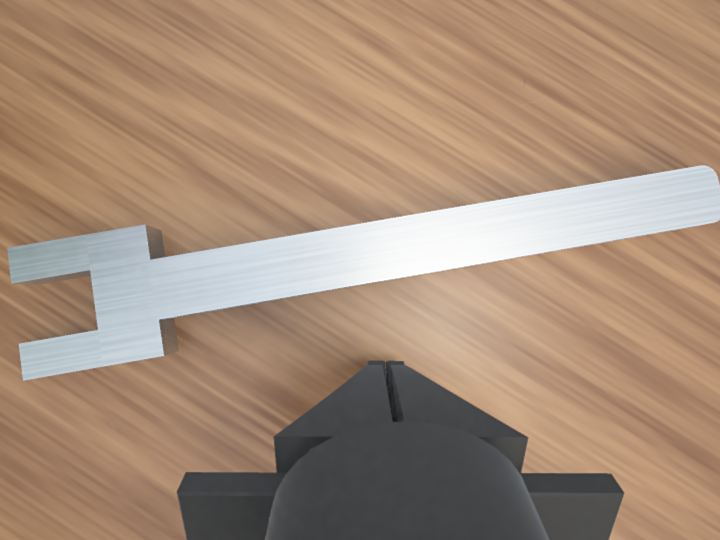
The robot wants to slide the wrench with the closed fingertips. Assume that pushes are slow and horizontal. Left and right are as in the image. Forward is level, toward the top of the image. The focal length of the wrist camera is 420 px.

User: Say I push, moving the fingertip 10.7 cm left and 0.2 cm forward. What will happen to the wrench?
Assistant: It slides along with almost no turn.
